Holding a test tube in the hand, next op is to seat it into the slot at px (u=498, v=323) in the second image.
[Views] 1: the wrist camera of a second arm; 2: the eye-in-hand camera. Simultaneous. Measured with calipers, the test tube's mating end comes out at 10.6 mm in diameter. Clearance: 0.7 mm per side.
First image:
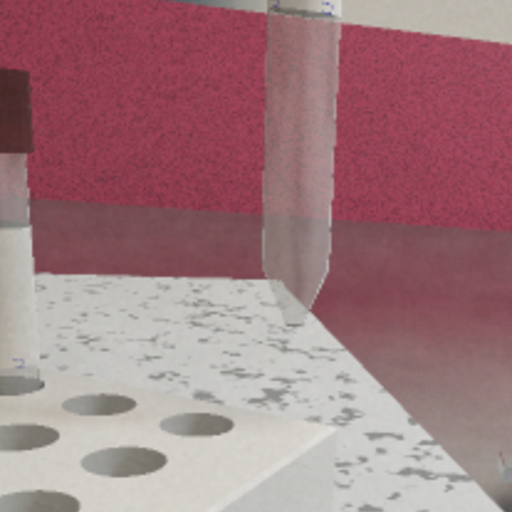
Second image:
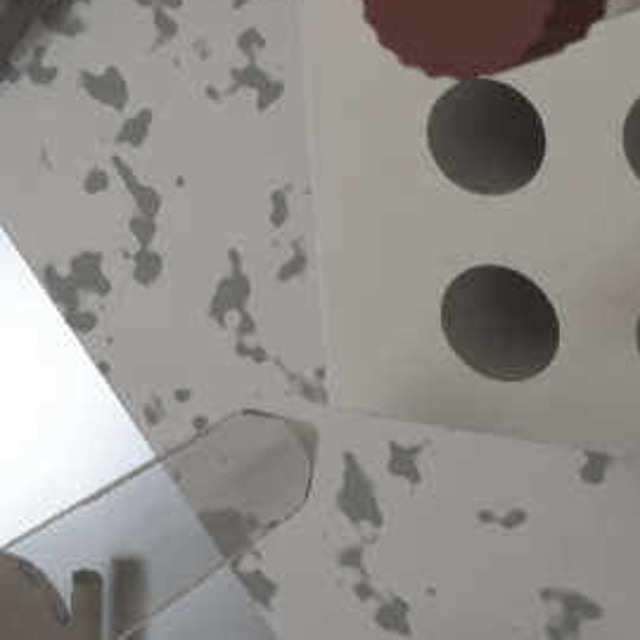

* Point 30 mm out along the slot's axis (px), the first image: (196, 242)
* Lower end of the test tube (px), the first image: (293, 325)
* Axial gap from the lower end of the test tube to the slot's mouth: 17 mm
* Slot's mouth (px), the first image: (197, 424)
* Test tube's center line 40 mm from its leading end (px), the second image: (69, 588)
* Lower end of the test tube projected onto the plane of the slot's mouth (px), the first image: (290, 424)
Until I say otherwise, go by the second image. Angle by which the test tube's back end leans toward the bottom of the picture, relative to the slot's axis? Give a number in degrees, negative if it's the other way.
0
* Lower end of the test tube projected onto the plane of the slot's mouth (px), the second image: (382, 384)
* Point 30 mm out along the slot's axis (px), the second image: (368, 410)
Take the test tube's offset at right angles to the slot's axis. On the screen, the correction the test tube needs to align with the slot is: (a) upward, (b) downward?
(a) upward
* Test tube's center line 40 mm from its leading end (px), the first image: (302, 62)
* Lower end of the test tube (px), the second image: (307, 433)
